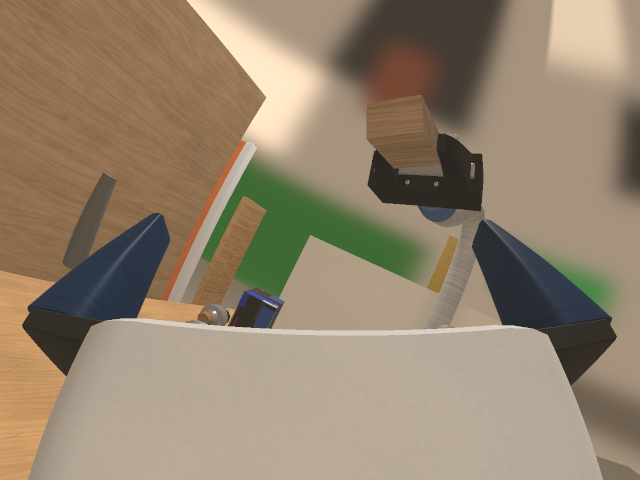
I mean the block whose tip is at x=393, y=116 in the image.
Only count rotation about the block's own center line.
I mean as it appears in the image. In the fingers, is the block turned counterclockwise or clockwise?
counterclockwise

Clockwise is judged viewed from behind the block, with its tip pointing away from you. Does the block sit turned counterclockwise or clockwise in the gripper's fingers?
clockwise

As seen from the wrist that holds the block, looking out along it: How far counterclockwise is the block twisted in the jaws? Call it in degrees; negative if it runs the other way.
-7.1

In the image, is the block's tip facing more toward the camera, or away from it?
toward

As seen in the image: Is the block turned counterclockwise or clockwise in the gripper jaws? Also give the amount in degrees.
counterclockwise, 7.1°
